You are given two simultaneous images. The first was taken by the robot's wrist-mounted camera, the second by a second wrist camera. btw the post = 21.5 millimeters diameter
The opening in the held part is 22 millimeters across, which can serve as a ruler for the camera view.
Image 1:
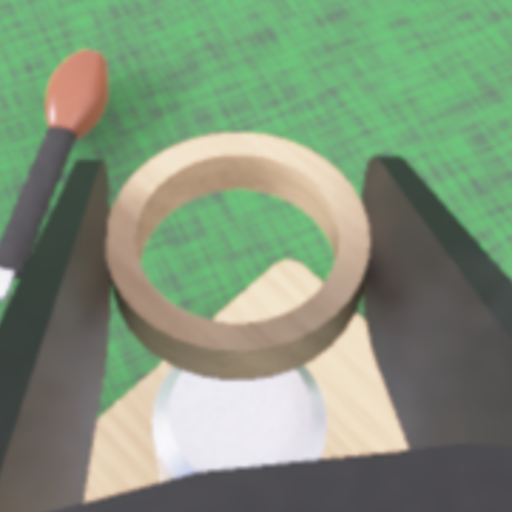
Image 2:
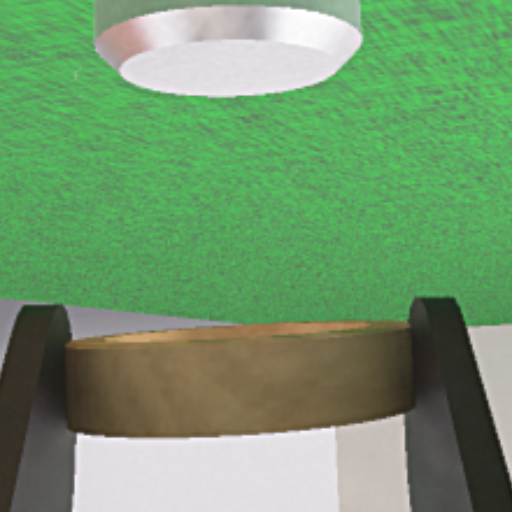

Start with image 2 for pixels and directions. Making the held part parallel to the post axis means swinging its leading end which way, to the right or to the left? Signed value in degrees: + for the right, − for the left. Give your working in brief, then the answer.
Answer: Leading end at (238,331)
10 mm back along its center line: (244,457)
If it were straight, that would be at (241,458)
The difference has a component of 2.5 px to the right
At about 12.36 px/mm, that's 2.5 / 12.36 = 0.2 mm
Its back end leans asin(0.2 / 10) = 1° that way, so its leading end points to the left
Answer: 1

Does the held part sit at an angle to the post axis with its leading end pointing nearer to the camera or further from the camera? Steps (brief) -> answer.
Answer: If it were straight, the held part would be seen about 87° from end-on
It's seen about 92° from end-on
Its back end leans 92 - 87 = 5° further from the camera, so its leading end points nearer to the camera
Answer: Nearer

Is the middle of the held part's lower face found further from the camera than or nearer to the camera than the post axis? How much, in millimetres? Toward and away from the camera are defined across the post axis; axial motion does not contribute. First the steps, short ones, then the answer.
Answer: Image 2: leading end at (238,331), post at (229,70)
Image 1: leading end at (237,267), post at (240,411)
Let g be the gap along the axis, d the offset away from image 2's camera, and s the offset to the right in image 2
s ≈ 0.2 mm
In image 2 it looks 21.6 mm out along the axis: 0.97 g + 0.26 d = 21.6
In image 1 it looks 15.4 mm out along the axis: 0.36 g + 0.93 d - 0.07 s = 15.4
Solving: g = 19.9 mm, d = 8.9 mm
Answer: 8.9 mm further
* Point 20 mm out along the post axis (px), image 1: (243,341)
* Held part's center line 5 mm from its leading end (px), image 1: (237,241)
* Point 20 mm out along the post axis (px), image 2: (235,324)
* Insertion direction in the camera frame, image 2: [-0.04, -0.96, 0.27]
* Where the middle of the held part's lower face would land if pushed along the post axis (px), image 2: (233,96)
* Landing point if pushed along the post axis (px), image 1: (235,342)

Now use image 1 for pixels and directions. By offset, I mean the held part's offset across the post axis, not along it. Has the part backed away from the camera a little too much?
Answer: Yes

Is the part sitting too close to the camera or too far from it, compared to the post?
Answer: Too far
